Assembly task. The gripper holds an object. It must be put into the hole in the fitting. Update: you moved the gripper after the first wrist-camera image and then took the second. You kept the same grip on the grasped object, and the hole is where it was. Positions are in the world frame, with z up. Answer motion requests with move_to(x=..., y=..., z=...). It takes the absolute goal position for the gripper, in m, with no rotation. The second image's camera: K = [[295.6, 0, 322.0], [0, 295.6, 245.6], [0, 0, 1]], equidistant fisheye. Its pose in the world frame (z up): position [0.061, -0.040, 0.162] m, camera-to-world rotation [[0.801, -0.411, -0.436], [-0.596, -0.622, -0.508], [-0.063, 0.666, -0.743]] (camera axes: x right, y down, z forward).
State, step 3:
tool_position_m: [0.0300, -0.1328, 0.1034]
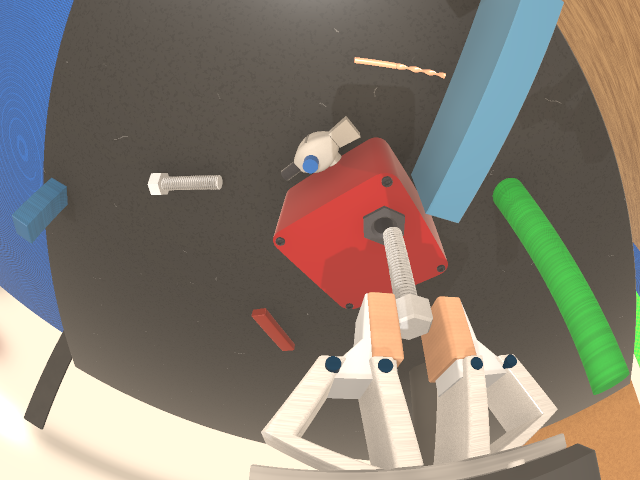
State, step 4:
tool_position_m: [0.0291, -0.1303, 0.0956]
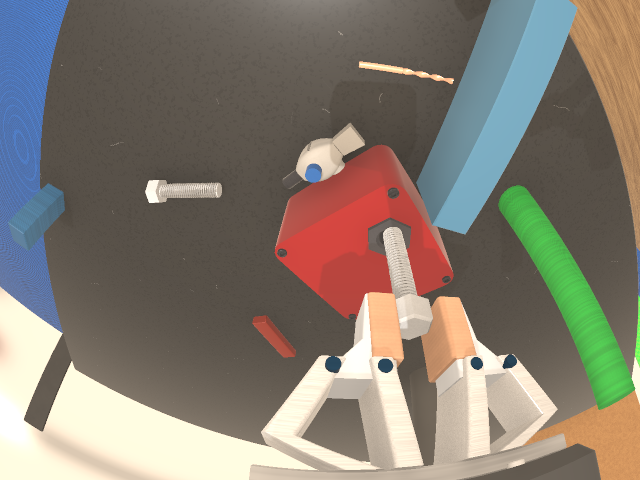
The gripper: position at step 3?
[0.0300, -0.1328, 0.1034]
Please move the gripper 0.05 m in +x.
move_to(x=0.0791, y=-0.1303, z=0.0956)
